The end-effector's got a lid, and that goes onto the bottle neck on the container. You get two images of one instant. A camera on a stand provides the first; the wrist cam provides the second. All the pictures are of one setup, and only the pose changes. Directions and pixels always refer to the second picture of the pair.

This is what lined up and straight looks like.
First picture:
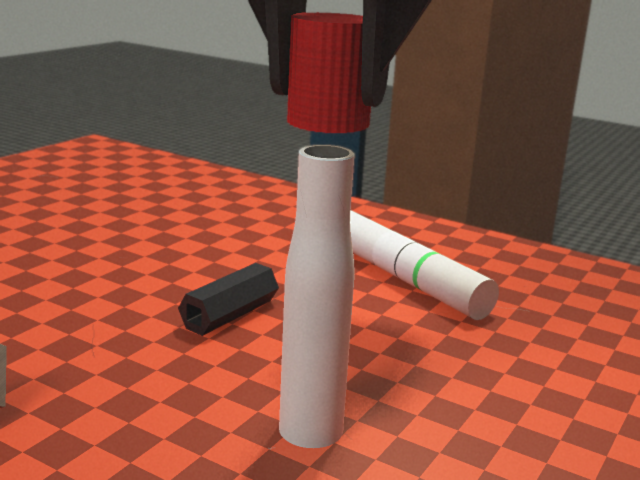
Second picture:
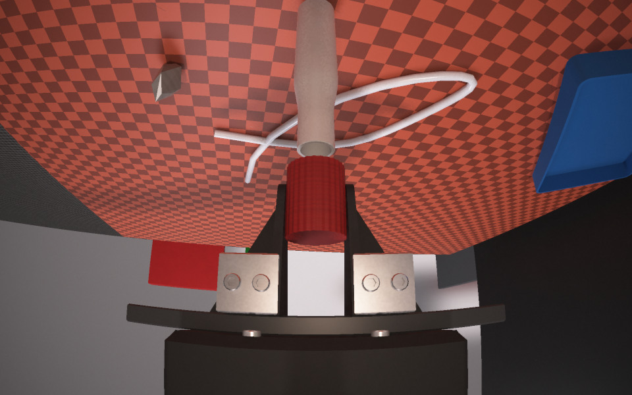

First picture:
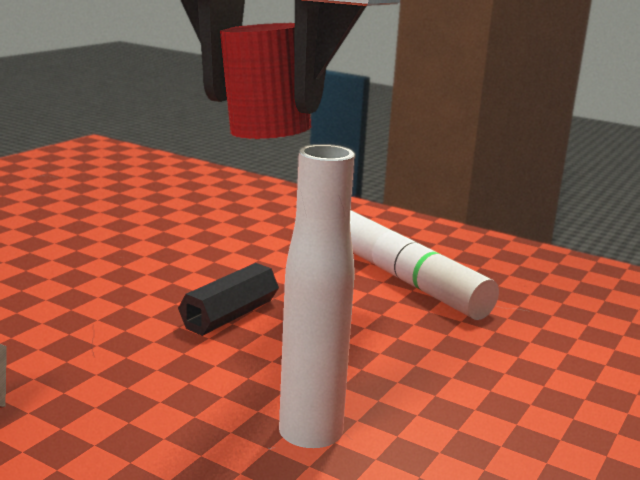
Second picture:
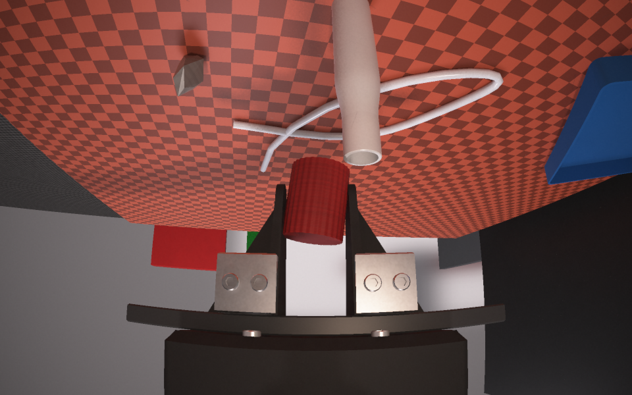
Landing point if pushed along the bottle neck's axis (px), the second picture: [320, 159]
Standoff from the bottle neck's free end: 3.7 mm

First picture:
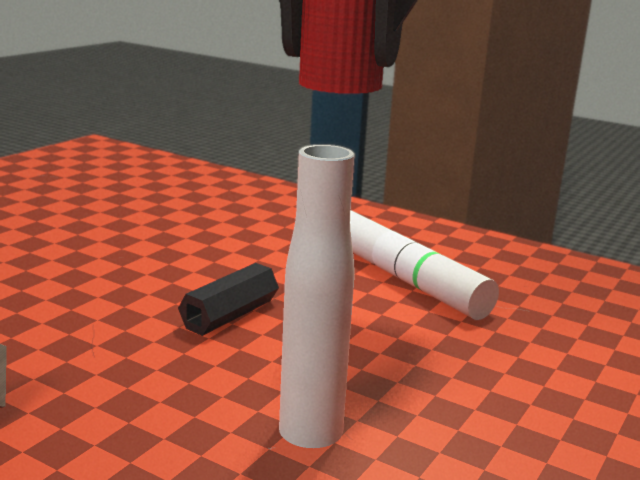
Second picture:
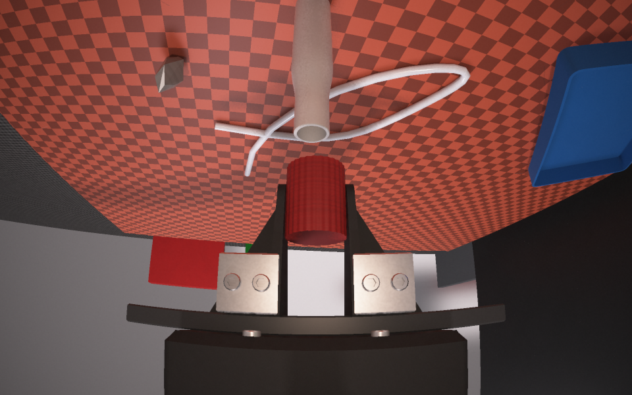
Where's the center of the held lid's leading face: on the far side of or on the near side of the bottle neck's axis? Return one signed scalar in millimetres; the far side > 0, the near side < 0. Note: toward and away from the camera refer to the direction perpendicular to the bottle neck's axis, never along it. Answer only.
-2.8
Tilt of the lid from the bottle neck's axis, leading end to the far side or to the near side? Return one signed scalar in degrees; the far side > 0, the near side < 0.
0.0
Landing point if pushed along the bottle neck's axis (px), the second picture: [315, 129]
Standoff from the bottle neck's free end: 15.9 mm

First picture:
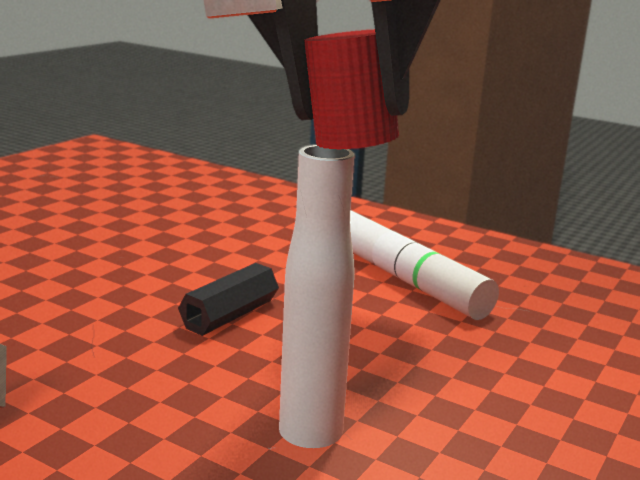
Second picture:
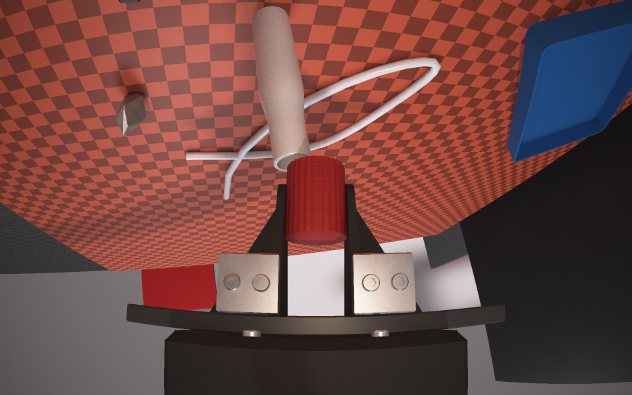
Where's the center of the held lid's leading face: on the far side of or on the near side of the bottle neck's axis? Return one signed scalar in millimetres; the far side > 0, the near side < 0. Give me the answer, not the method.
0.0
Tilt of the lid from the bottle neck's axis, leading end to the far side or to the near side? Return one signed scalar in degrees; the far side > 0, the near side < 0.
0.6
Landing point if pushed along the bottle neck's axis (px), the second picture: [313, 159]
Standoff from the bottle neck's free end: 4.0 mm

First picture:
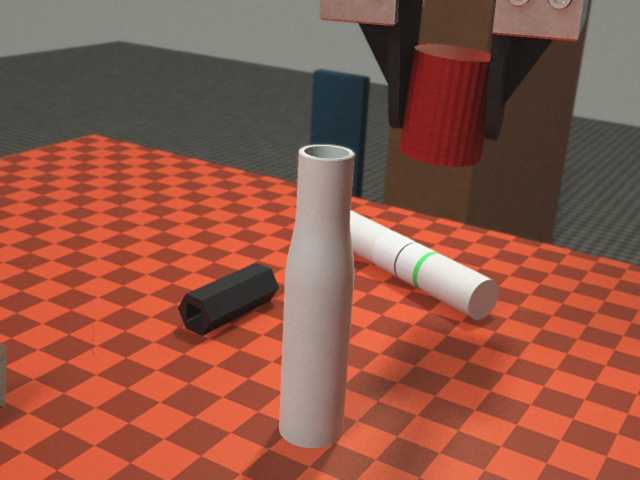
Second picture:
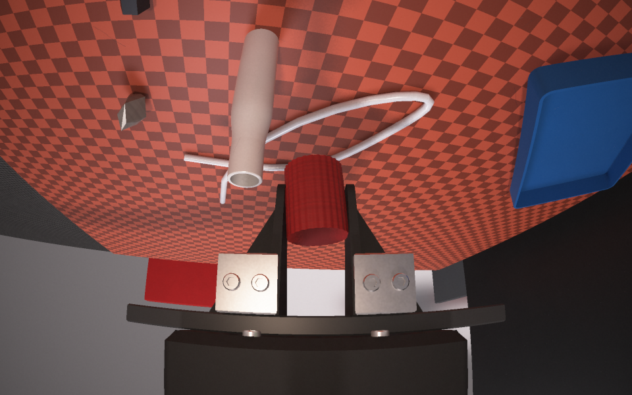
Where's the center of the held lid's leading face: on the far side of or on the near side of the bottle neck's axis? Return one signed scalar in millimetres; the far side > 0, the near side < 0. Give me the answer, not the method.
-12.4
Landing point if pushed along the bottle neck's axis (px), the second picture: [313, 167]
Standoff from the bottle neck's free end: 0.9 mm
